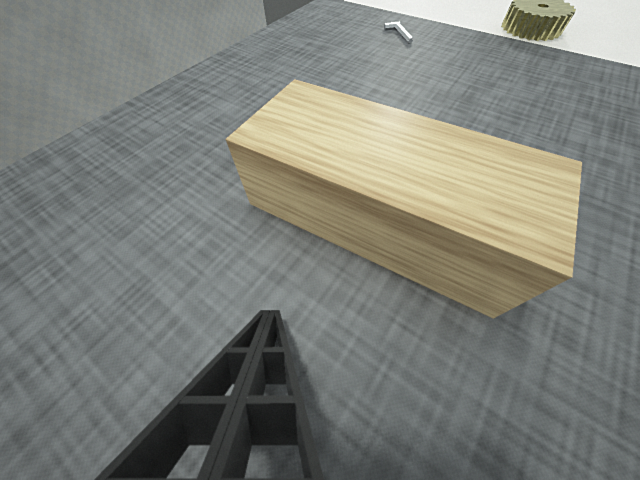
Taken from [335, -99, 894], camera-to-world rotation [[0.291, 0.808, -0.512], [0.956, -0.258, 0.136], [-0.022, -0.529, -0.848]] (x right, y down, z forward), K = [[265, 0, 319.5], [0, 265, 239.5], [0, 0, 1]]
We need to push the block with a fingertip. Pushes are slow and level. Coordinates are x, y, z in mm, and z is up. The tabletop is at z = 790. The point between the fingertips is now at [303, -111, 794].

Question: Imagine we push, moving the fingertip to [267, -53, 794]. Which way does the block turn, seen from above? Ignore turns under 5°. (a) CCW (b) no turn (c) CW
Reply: b
